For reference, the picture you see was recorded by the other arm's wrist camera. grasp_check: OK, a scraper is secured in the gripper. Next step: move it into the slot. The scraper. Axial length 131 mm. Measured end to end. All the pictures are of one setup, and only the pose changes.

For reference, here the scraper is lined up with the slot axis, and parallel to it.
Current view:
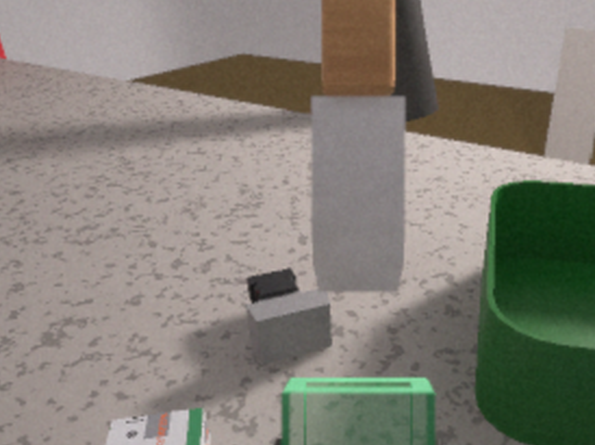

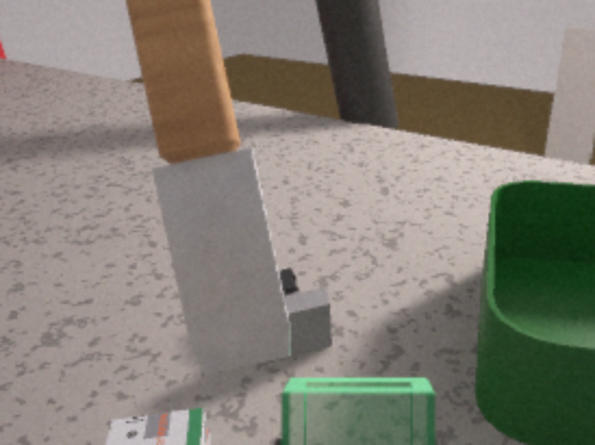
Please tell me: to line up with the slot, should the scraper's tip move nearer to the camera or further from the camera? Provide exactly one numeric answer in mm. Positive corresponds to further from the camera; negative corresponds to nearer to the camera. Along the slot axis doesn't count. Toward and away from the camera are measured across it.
10
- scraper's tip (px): [247, 365]
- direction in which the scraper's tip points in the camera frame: [0.21, 0.98, 0.02]

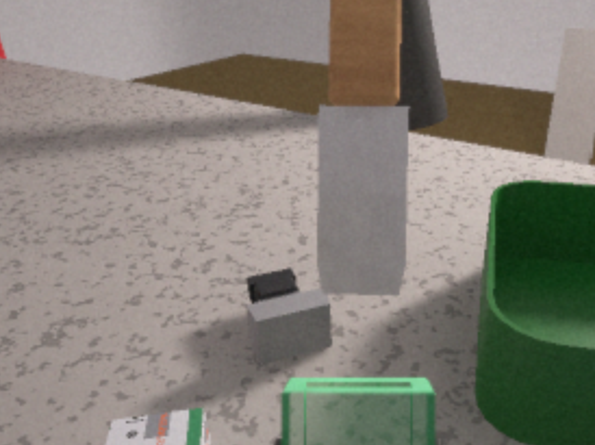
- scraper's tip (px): [360, 294]
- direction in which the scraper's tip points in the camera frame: [-0.01, 1.00, 0.05]

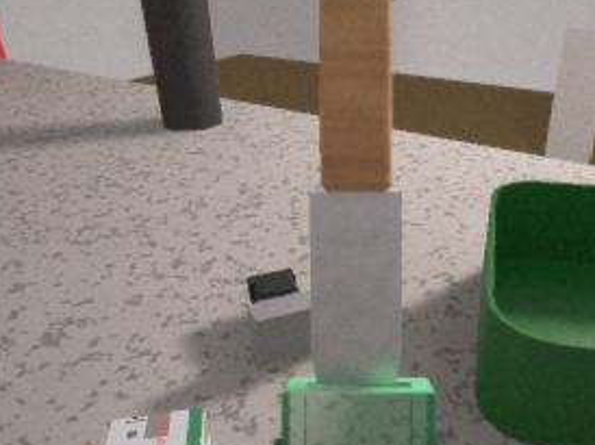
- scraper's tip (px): [356, 383]
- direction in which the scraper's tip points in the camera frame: [0.00, 1.00, 0.02]

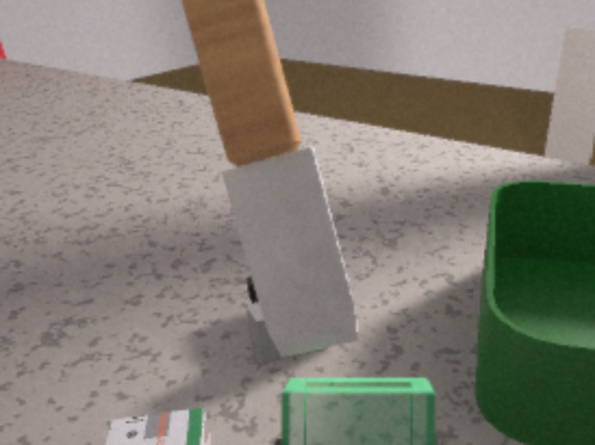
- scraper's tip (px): [319, 348]
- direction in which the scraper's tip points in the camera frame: [0.25, 0.96, 0.13]

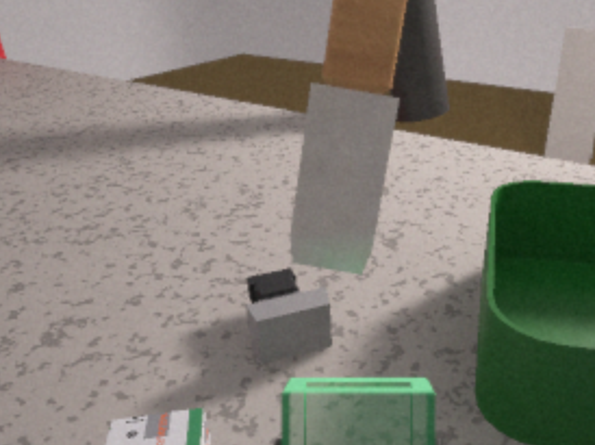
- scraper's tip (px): [327, 268]
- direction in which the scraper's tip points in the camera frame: [-0.17, 0.95, 0.26]

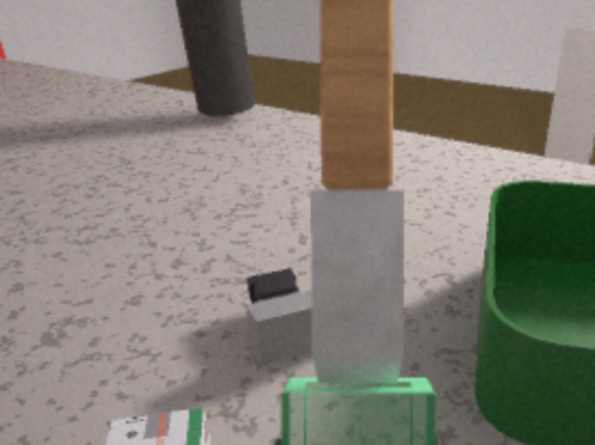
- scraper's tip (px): [357, 383]
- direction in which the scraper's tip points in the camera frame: [0.00, 1.00, 0.02]

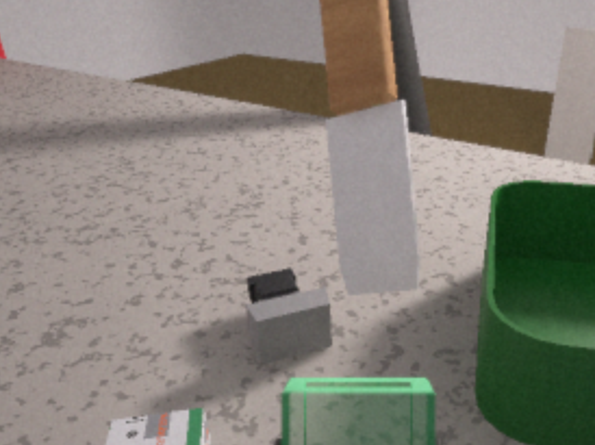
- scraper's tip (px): [381, 292]
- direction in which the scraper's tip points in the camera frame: [0.10, 0.99, -0.03]
